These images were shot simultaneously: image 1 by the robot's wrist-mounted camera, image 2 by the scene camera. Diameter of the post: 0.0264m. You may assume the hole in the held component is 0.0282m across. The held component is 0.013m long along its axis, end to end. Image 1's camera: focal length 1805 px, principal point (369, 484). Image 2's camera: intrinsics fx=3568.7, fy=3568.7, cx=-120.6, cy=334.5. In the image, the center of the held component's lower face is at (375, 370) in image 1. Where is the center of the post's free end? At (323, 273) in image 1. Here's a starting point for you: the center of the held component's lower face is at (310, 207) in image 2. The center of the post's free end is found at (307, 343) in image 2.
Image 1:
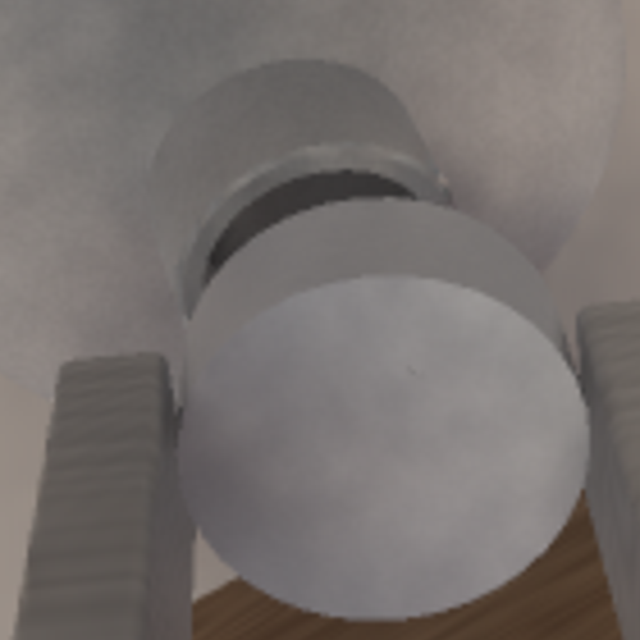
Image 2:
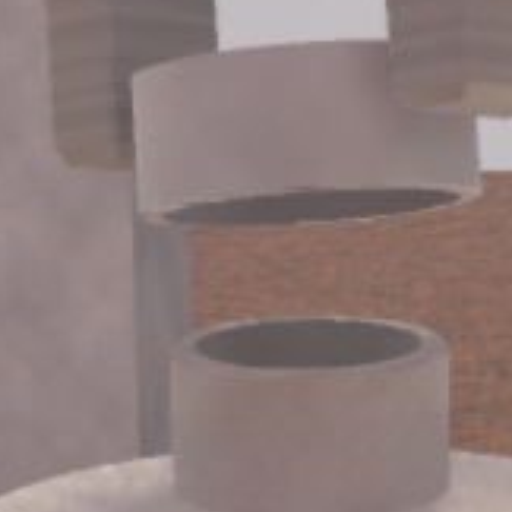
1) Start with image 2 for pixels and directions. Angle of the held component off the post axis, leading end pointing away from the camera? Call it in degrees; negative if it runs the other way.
-16.3
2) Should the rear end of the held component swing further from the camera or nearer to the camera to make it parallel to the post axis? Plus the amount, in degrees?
nearer, 16.3°
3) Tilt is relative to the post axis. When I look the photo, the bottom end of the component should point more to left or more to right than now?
left
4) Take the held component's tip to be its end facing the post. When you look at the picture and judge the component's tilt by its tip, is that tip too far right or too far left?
The tip is too far right.
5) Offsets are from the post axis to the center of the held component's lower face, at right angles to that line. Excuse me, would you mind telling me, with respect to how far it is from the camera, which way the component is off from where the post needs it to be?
Too near the camera
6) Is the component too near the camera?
Yes
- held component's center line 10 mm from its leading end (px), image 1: (381, 436)
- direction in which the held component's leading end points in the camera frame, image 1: [-0.05, -0.57, 0.82]
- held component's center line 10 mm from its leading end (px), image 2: (303, 102)
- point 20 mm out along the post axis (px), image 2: (303, 136)
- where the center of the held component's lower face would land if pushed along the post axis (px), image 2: (313, 345)
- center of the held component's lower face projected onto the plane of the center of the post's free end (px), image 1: (333, 274)
